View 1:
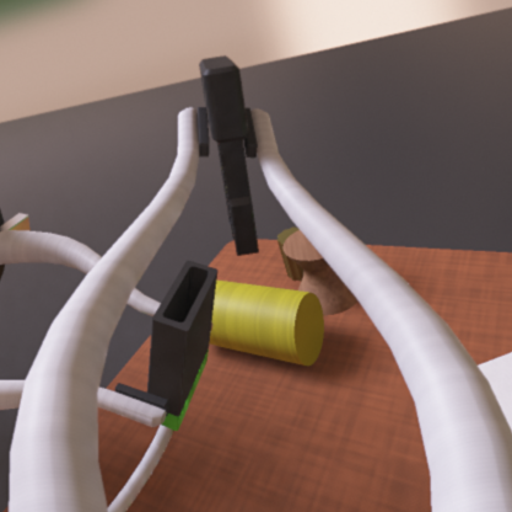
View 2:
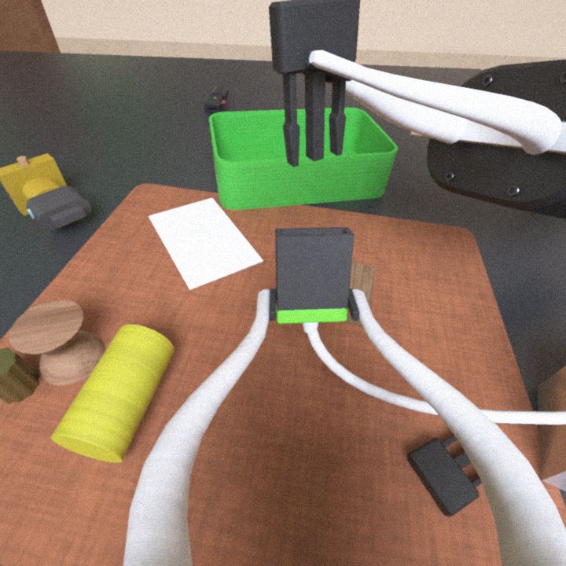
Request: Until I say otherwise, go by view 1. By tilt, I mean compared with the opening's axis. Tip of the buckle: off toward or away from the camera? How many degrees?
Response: Toward, 8°
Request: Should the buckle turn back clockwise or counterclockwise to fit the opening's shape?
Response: clockwise
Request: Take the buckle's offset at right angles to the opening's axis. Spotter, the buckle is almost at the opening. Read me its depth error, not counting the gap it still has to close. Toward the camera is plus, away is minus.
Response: +4.7 mm
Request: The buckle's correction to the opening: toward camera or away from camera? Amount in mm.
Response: Away from camera, 4.7 mm.
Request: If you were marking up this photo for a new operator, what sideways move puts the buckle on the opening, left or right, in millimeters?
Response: Left, 13.3 mm
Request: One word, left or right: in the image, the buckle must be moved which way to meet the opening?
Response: left
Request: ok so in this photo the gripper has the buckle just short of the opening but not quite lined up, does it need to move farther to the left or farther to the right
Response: farther to the left
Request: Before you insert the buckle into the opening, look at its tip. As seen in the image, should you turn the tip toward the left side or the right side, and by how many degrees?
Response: The left side, 15 degrees
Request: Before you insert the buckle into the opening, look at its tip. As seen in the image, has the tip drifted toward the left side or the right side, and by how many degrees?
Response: The right side, 15 degrees
